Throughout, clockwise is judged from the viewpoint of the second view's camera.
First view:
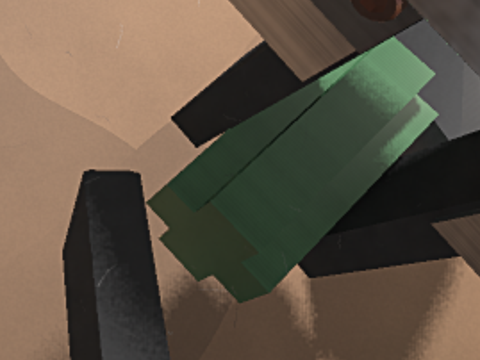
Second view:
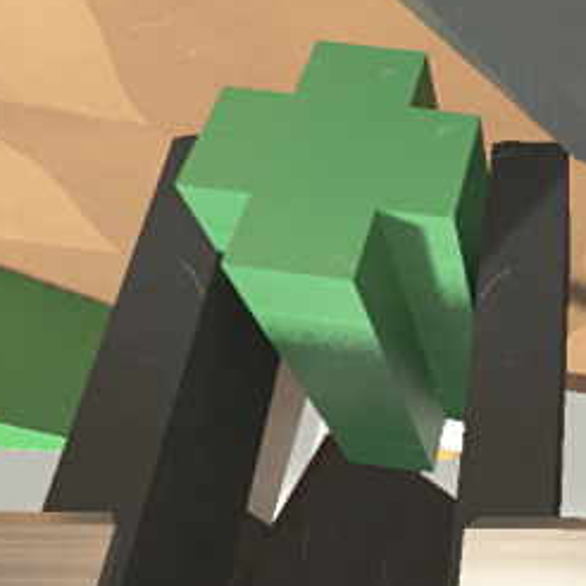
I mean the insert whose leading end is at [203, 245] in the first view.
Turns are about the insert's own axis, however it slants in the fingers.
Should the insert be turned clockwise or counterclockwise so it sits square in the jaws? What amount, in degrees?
counterclockwise, 7 deg
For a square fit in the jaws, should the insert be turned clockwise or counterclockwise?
counterclockwise
